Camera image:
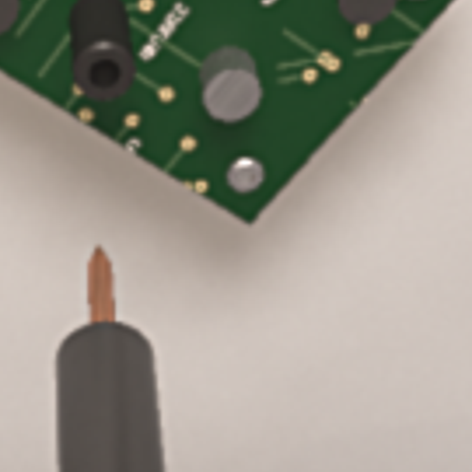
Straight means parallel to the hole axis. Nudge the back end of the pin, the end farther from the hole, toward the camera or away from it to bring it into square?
Away from it
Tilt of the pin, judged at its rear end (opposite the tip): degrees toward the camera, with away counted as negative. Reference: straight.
2°
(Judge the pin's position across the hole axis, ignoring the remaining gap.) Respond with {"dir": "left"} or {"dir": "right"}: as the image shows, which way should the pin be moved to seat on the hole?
{"dir": "right"}
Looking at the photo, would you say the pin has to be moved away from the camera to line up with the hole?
No
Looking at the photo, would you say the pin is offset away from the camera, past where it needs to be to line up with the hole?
Yes
